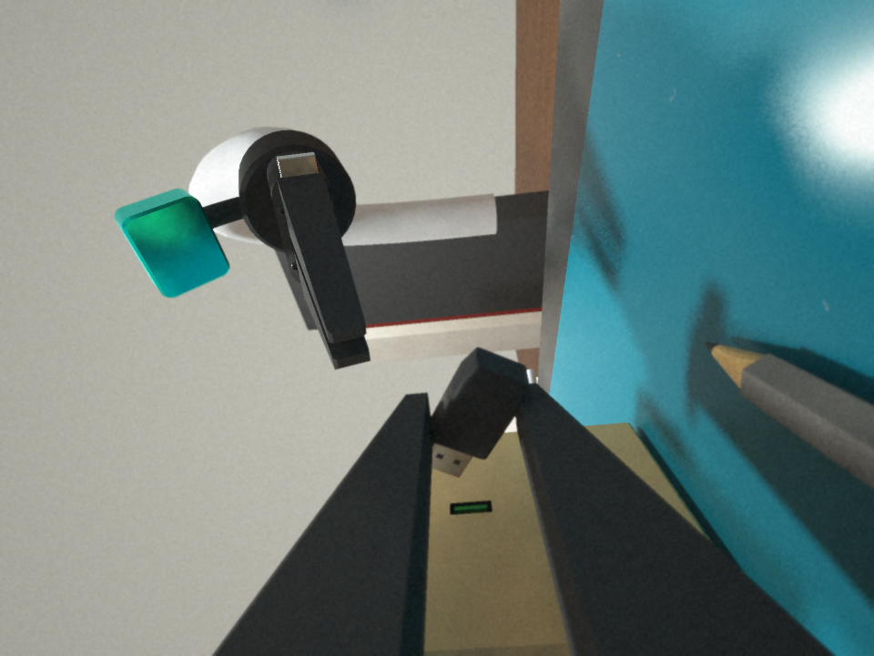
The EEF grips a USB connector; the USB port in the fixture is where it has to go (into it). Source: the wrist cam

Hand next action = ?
Swing the USB connector's tail end 29 degrees left and 13 degrees to the far side, pivoting on its tip. Move the USB connector 7.3 mm right and 4.0 mm to the near side. Then guide it straight in.
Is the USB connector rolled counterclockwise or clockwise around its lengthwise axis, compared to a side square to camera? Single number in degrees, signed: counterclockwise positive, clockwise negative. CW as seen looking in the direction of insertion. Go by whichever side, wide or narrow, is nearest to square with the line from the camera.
21
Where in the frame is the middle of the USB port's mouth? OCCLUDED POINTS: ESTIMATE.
[470, 507]
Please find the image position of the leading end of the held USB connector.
[440, 466]
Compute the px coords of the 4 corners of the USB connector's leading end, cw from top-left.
[422, 454], [459, 466], [459, 478], [421, 465]
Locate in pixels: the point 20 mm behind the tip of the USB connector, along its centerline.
[469, 418]
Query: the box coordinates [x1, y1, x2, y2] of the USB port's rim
[449, 500, 492, 515]
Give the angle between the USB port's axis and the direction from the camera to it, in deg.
48
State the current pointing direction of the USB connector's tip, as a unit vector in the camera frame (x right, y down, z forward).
[-0.39, 0.79, 0.48]
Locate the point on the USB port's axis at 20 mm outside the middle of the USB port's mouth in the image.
[464, 450]
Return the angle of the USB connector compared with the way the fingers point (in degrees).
81
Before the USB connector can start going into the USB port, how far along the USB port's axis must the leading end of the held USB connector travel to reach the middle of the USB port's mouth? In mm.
12.6 mm
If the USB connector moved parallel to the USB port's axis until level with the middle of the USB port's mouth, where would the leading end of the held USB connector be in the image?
[445, 500]
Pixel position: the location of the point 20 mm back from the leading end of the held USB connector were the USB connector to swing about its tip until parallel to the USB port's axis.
[432, 406]
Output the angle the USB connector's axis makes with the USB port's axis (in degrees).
31
